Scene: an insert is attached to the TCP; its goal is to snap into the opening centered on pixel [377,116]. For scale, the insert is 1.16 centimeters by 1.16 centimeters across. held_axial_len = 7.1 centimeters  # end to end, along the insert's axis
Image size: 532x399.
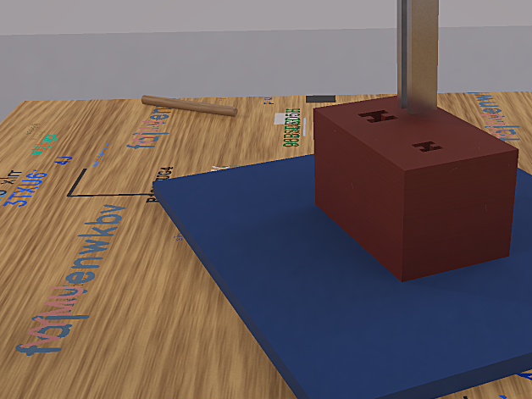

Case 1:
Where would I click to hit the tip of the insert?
(417, 107)
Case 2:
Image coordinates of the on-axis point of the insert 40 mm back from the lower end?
(417, 6)
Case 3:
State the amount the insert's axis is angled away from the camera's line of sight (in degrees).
71.9°
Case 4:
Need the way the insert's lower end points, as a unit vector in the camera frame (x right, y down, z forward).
[0.04, 0.88, 0.46]
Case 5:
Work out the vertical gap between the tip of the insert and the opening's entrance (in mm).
3.0 mm
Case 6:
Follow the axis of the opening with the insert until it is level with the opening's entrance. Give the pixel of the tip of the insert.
(416, 115)
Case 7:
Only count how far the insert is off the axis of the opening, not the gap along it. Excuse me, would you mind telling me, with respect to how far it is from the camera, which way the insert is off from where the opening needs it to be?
Too far from the camera
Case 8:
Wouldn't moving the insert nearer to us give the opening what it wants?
Yes
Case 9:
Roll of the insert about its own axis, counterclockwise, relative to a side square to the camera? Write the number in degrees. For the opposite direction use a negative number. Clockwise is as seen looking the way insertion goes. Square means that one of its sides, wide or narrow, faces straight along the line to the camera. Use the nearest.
29.7
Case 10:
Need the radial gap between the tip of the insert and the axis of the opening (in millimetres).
15.8 mm
